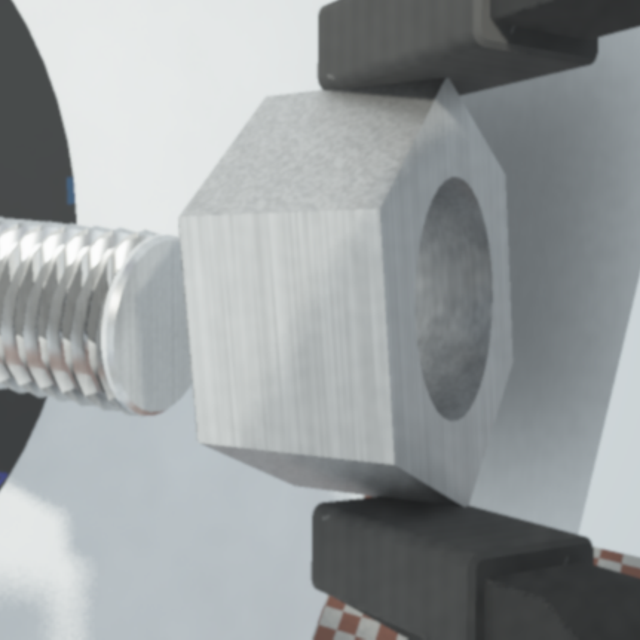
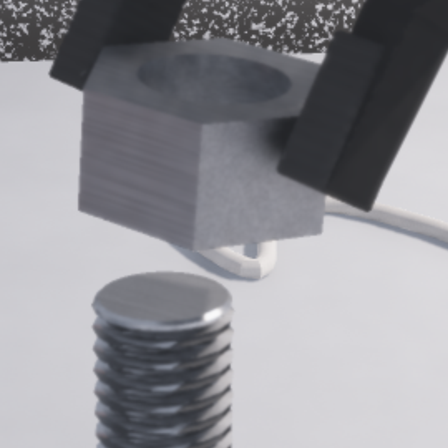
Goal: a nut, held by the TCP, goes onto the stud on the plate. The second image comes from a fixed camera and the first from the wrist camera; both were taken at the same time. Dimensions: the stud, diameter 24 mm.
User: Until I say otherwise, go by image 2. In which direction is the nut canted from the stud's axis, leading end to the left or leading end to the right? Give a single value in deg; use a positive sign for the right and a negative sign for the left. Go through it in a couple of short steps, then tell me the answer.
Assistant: Leading end at (205, 196)
20 mm back along its center line: (214, 80)
If it were straight, that would be at (205, 77)
The difference has a component of 8.8 px to the right
At about 6.3 px/mm, that's 8.8 / 6.3 = 1.4 mm
Its tail end leans asin(1.4 / 20) = 4° that way, so its leading end points to the left
=> -4

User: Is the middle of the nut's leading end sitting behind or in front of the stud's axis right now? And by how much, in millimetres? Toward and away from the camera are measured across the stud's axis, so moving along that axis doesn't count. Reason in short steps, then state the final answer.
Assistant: Image 2: leading end at (205, 196), stud at (163, 295)
Image 1: leading end at (278, 296), stud at (166, 326)
Let g be the gap along the axis, d the offset away from image 2's camera, and s the offset to the right in image 2
s ≈ 7.0 mm
In image 2 it looks 15.9 mm out along the axis: 0.93 g + 0.38 d - 0.01 s = 15.9
In image 1 it looks -5.1 mm across the axis (down is positive): 0.79 d - 0.62 s = -5.1
Solving: g = 17.6 mm, d = -1.0 mm
=> In front, 1.0 mm

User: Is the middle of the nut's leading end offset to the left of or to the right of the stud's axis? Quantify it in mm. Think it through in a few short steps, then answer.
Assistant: Leading end at (205, 196), stud at (163, 295)
Gap along the axis ≈ 17.6 mm
Pushed straight on, it lands at (205, 297)
Its miss has a component of 42.4 px to the right
Scale that way ≈ 6.04 px/mm
Offset = 42.4 / 6.04 = 7.0 mm
=> Right, 7.0 mm

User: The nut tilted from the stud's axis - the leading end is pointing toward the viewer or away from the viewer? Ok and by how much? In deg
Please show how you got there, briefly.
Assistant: Leading end at (205, 196)
20 mm back along its center line: (214, 80)
If it were straight, that would be at (205, 77)
The difference has a component of 2.0 px toward the viewer
At about 1.62 px/mm, that's 2.0 / 1.62 = 1.2 mm
Its tail end leans asin(1.2 / 20) = 3° that way, so its leading end points away from the viewer
=> Away, 3 degrees
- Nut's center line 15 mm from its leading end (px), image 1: (406, 298)
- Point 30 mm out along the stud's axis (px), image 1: (392, 359)
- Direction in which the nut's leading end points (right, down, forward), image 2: [-0.08, 0.93, 0.35]
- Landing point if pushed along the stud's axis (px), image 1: (150, 281)

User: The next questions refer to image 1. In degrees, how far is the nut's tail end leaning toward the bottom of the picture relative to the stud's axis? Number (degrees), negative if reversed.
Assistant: -5

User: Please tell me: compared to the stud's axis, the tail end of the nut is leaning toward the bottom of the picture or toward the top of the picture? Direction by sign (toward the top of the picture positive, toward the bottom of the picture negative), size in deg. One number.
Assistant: 5
